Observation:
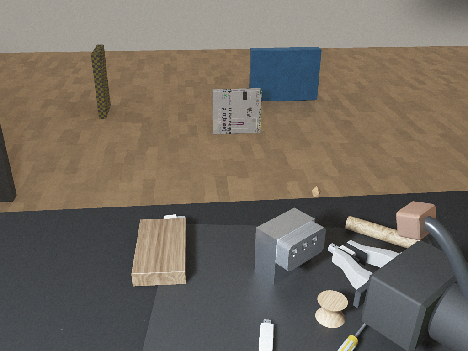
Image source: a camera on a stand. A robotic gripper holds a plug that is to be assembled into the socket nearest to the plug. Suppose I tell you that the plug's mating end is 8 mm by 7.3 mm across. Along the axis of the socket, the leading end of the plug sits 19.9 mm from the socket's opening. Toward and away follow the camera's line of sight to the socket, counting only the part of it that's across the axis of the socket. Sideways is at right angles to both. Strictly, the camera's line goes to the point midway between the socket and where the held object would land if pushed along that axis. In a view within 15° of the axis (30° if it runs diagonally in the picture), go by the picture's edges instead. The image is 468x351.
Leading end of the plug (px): (330, 246)
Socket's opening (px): (314, 238)
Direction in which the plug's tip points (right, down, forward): [-0.67, -0.36, 0.65]
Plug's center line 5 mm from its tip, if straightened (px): (333, 248)
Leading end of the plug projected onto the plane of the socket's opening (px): (316, 238)
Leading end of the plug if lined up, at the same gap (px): (328, 246)
